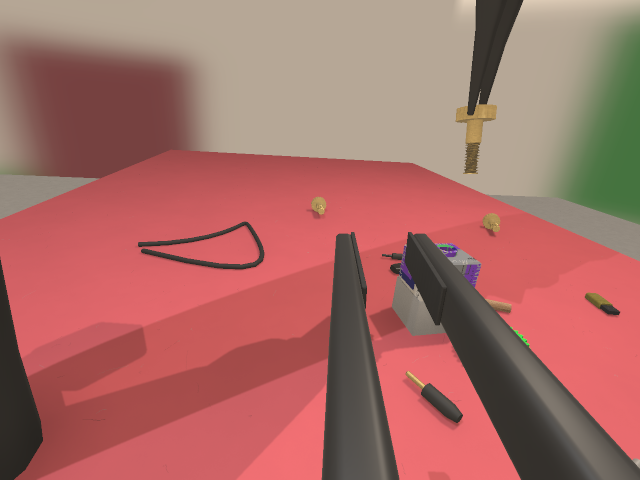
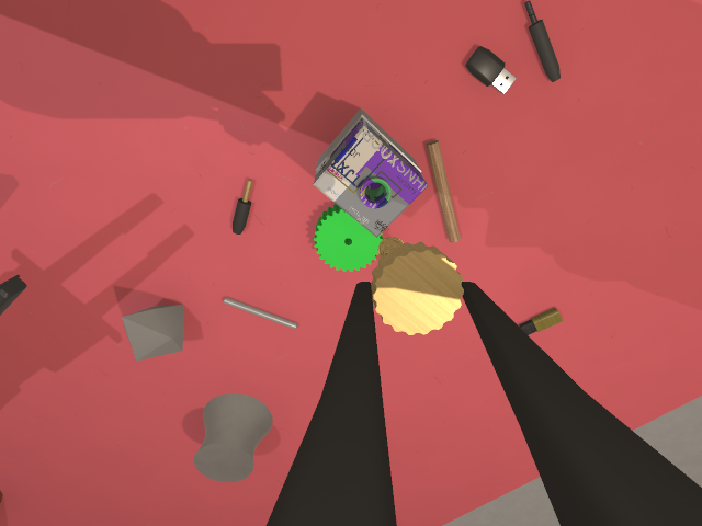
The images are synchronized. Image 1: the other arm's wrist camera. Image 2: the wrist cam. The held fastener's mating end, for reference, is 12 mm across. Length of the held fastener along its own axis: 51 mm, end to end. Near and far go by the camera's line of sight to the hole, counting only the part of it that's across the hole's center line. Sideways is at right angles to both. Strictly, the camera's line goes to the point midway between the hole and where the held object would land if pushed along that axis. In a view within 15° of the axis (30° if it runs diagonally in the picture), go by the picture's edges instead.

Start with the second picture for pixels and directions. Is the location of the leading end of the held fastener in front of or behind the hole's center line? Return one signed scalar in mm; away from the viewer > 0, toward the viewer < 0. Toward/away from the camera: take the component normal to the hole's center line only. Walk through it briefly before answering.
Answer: The second picture: leading end at [391, 249], hole at [375, 193]
The first picture: leading end at [470, 173], hole at [447, 248]
Let g be the gap along the axis, d the offset away from the second picture's camera, and s the offset to the right in the second picture
s ≈ 2.3 mm
In the second picture it looks 24.5 mm out along the axis: 0.31 g + 0.95 d - 0.02 s = 24.5
In the first picture it looks 63.5 mm out along the axis: 0.94 g + 0.35 s = 63.5
Solving: g = 66.7 mm, d = 4.1 mm
=> 4.1
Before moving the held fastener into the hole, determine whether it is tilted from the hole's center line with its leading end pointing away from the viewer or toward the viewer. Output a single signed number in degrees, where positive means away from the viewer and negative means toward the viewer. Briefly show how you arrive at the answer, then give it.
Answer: Leading end at [391, 249]
50 mm back along its center line: [418, 293]
If it were straight, that would be at [405, 315]
The difference has a component of 18.5 px toward the viewer
At about 2.62 px/mm, that's 18.5 / 2.62 = 7.1 mm
Its back end leans asin(7.1 / 50) = 8° that way, so its leading end points away from the viewer
=> 8
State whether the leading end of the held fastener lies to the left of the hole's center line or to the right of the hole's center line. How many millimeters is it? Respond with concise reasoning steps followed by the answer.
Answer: Leading end at [391, 249], hole at [375, 193]
Gap along the axis ≈ 66.9 mm
Pushed straight in, it lands at [380, 199]
Its miss has a component of 4.0 px to the right
Scale that way ≈ 1.73 px/mm
Offset = 4.0 / 1.73 = 2.3 mm
=> right, 2.3 mm
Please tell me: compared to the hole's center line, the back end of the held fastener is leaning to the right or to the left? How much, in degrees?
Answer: right, 6°
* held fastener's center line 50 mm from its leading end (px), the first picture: [476, 108]
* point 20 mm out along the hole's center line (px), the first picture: [452, 227]
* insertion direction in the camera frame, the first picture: [-0.07, 0.92, 0.38]
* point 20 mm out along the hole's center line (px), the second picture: [377, 205]
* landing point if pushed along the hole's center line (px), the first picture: [452, 248]
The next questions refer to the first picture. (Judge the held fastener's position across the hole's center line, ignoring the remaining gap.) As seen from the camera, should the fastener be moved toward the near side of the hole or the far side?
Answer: near
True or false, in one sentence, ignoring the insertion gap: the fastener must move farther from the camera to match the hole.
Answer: False, it must not move farther from the camera.
